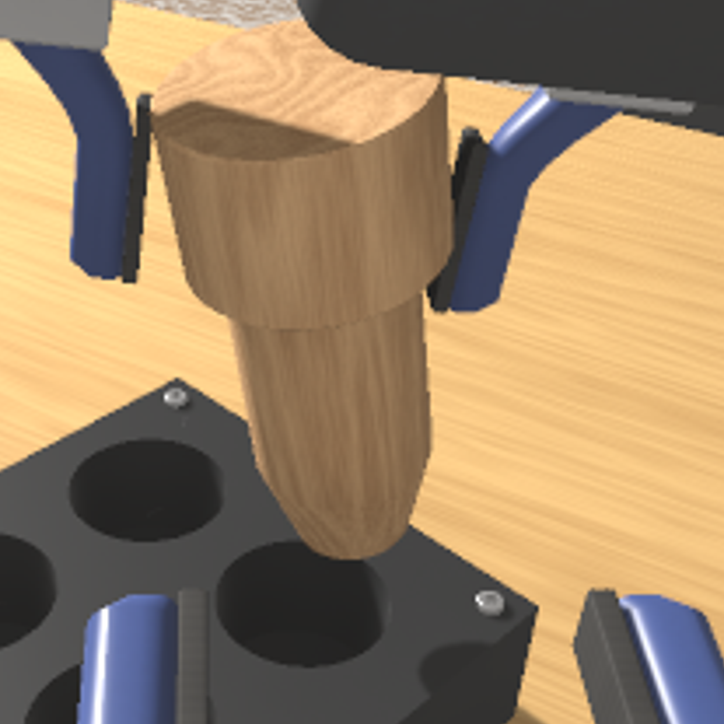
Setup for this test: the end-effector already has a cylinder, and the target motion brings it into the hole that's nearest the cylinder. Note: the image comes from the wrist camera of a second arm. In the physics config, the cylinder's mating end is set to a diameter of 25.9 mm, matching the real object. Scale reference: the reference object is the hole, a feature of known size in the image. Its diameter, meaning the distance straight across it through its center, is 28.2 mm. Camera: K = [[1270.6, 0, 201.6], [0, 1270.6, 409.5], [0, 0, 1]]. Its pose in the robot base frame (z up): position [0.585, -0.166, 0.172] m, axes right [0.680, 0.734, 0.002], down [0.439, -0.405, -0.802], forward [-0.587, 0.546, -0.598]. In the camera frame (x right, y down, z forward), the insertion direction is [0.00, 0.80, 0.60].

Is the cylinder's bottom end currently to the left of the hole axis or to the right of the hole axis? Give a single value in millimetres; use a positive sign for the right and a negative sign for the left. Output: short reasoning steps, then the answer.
Leading end at (352, 516), hole at (302, 600)
Gap along the axis ≈ 15.2 mm
Pushed straight in, it lands at (345, 587)
Its miss has a component of 41.9 px to the right
Scale that way ≈ 6.27 px/mm
Offset = 41.9 / 6.27 = 6.7 mm
So: 6.7
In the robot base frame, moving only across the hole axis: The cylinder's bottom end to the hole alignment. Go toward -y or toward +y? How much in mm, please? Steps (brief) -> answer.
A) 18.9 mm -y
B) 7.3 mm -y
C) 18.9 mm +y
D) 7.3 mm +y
Move to the right ≈ -6.7 mm, along [0.77, 0.64, 0.00]
Move further from the camera ≈ -3.9 mm, along [-0.64, 0.77, 0.00]
y: -6.7 × 0.64 + -3.9 × 0.77 = -7.3 mm
So: B
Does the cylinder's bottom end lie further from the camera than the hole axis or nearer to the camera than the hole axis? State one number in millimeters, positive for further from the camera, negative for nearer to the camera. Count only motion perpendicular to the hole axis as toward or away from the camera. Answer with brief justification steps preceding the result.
Leading end at (352, 516), hole at (302, 600)
Gap along the axis ≈ 15.2 mm
Pushed straight in, it lands at (345, 587)
Its miss has a component of 17.4 px further from the camera
Scale that way ≈ 4.42 px/mm
Offset = 17.4 / 4.42 = 3.9 mm
So: 3.9
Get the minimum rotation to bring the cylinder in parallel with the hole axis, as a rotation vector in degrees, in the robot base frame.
[-10, 3, 0]
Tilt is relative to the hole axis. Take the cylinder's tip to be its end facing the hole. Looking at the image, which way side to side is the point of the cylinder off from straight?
Right
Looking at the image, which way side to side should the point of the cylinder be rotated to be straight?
Left
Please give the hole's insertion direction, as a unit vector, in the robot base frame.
[0.00, 0.00, -1.00]
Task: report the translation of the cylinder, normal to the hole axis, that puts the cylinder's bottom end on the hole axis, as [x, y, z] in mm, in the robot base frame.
[-2.7, -7.3, 0.0]
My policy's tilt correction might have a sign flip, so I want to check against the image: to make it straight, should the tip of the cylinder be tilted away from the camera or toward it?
The tip should be tilted toward the camera.
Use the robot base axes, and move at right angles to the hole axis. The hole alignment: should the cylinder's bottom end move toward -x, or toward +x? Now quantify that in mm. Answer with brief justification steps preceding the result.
Move to the right ≈ -6.7 mm, along [0.77, 0.64, 0.00]
Move further from the camera ≈ -3.9 mm, along [-0.64, 0.77, 0.00]
x: -6.7 × 0.77 + -3.9 × -0.64 = -2.7 mm
So: 2.7 mm -x
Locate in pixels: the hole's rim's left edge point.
(215, 591)
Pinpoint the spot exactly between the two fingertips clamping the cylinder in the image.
(284, 288)
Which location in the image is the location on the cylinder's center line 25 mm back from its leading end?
(336, 395)
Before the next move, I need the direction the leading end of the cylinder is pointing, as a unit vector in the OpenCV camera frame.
[0.17, 0.74, 0.65]
